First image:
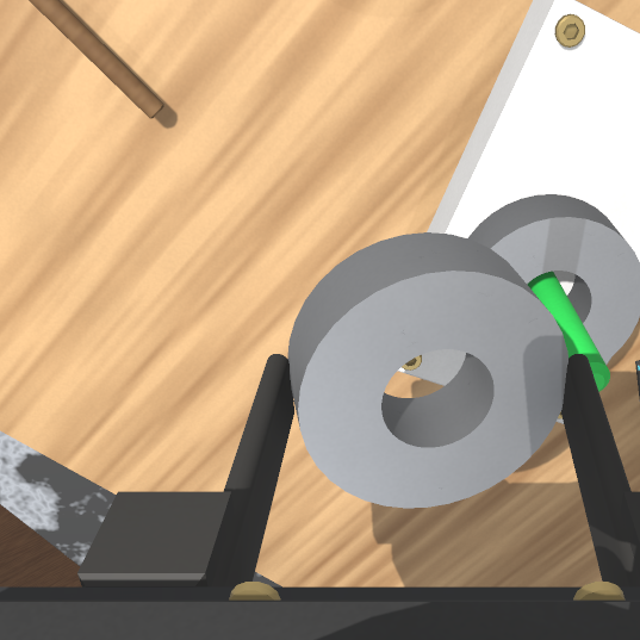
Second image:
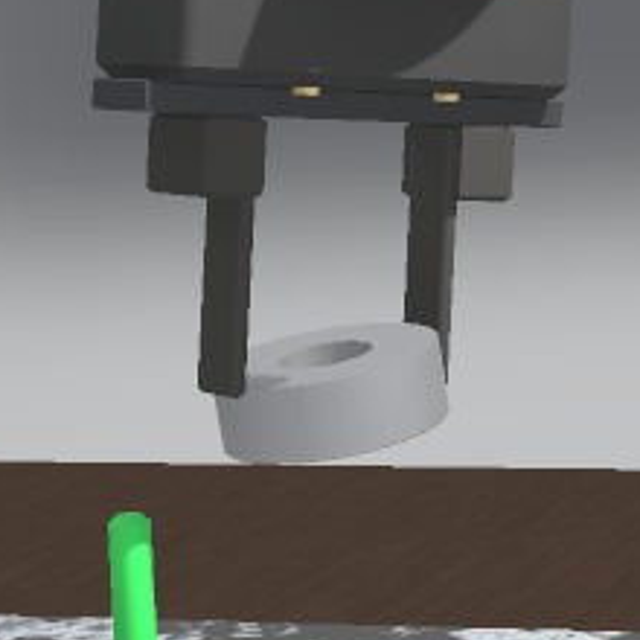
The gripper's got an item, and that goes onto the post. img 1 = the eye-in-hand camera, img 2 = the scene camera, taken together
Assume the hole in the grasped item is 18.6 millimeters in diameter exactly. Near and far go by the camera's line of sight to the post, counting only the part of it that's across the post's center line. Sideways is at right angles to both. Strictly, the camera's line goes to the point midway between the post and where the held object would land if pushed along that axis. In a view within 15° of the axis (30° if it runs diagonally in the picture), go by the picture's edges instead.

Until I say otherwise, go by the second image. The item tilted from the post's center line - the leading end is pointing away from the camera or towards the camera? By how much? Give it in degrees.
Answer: away, 5°
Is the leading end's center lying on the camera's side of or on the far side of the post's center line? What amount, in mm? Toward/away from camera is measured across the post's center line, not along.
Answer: far side, 7.2 mm
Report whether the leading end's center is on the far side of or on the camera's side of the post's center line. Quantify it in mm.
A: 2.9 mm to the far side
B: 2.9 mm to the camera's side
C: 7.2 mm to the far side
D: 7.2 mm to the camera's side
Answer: C
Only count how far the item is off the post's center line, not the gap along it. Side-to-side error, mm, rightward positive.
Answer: 40.4 mm
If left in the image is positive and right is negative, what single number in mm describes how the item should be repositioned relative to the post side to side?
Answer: +40.4 mm
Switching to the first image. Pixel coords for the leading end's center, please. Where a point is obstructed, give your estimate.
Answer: (415, 353)
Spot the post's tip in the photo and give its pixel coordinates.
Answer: (593, 383)
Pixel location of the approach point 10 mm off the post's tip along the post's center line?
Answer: (608, 410)
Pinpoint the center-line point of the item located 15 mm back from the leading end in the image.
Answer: (438, 399)
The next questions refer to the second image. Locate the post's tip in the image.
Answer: (128, 514)
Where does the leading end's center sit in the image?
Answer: (337, 428)
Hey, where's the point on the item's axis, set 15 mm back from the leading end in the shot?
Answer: (325, 355)
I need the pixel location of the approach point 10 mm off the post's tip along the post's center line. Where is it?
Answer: (126, 463)
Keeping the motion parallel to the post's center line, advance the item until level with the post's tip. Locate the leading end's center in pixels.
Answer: (340, 491)
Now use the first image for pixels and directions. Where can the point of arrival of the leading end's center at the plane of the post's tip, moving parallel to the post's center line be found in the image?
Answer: (409, 319)
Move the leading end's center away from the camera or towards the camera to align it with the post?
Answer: away
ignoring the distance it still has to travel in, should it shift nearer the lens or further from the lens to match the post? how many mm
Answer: further from the lens, 28.9 mm
